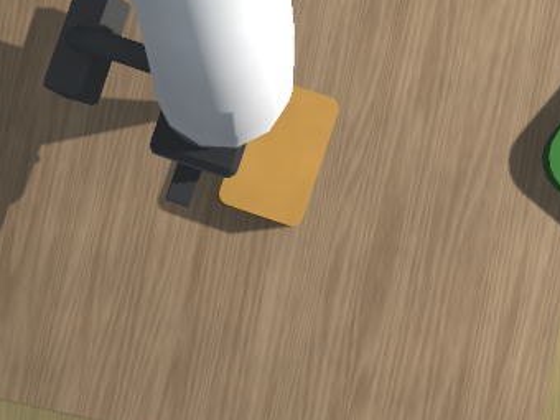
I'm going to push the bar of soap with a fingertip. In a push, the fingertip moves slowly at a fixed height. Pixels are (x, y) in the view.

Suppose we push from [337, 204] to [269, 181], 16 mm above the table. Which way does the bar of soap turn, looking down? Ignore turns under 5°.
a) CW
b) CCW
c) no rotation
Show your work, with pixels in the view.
In the view, it goes mostly left.
The center of mass is at [277, 152].
The push's line passes below the center of mass.
Pushing left, below the center of mass, turns it clockwise.
Answer: a
